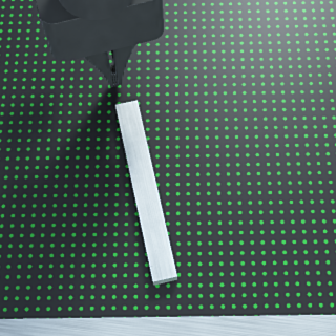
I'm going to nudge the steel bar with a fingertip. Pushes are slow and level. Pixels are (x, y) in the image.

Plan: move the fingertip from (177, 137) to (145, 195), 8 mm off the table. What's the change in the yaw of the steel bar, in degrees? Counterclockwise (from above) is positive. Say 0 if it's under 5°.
0
